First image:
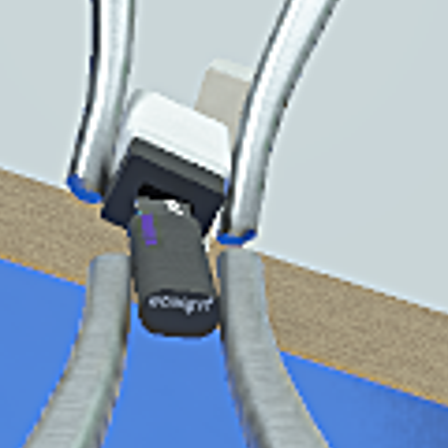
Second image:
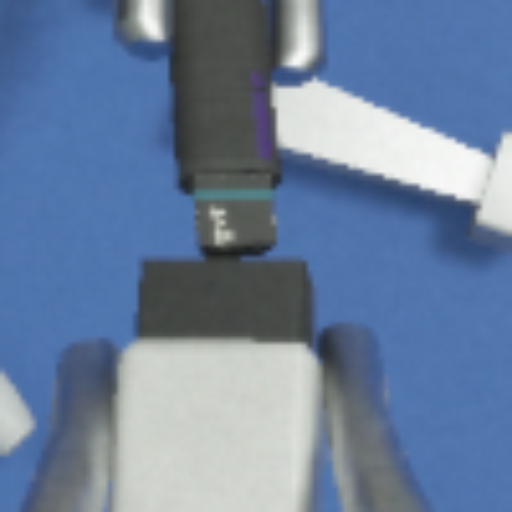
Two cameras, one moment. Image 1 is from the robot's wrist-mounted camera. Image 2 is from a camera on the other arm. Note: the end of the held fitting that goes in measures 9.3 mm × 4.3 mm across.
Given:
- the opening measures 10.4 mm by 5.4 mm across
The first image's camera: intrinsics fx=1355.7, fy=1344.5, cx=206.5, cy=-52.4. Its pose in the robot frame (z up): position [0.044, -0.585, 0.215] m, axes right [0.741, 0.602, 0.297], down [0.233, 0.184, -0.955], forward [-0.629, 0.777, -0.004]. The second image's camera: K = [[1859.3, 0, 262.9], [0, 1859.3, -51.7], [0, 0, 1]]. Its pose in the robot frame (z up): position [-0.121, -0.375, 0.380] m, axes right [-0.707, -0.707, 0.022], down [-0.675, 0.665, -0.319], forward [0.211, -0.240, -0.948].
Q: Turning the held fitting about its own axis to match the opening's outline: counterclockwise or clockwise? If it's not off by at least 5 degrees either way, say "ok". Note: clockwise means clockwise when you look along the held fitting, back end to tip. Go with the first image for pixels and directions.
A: Clockwise

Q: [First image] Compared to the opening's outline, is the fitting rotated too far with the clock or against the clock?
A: against

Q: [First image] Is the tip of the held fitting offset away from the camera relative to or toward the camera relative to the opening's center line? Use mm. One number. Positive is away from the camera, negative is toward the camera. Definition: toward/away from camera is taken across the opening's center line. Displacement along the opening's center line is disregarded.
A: -0.4

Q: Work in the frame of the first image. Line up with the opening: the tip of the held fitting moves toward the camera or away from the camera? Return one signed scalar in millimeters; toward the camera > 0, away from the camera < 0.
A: -0.4

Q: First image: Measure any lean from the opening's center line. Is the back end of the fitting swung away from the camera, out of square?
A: Yes

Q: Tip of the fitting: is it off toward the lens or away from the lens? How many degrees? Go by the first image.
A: Toward the lens, 4°

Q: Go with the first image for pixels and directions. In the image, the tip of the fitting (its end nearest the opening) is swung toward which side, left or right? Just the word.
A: left

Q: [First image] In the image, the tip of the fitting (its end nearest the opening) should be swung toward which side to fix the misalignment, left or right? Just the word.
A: right
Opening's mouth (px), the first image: (162, 206)
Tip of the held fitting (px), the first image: (160, 211)
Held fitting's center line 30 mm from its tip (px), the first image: (176, 296)
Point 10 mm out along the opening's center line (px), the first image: (161, 228)
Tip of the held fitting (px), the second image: (235, 251)
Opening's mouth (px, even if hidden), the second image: (229, 277)
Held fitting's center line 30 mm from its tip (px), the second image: (215, 17)
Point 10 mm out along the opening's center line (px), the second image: (234, 194)
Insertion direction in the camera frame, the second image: [-0.04, 0.88, -0.47]
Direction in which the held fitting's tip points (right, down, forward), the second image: [0.09, 0.87, -0.49]
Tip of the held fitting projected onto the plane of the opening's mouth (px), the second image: (233, 277)
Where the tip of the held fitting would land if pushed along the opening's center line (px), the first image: (160, 204)
